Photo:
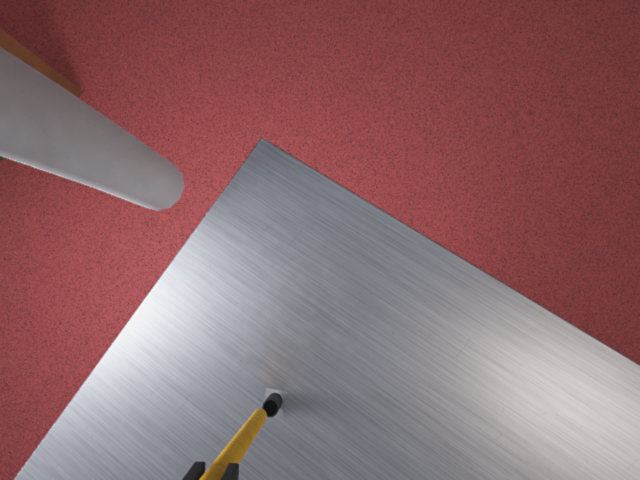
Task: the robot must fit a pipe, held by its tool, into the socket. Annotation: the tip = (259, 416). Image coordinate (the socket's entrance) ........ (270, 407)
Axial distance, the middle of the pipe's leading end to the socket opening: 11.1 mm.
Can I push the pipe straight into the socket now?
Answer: No. Shift the pipe 6.5 mm right and 3.5 mm up in the image. Then push it straight in.
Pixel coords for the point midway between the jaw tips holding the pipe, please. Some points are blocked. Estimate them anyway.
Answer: (216, 475)
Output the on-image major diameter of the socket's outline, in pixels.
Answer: 16 px
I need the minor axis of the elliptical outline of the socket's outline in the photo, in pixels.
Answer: 14 px
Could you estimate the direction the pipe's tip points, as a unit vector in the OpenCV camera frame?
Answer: [0.03, 0.28, 0.96]
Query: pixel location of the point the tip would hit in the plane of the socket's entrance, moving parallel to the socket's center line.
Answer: (262, 412)
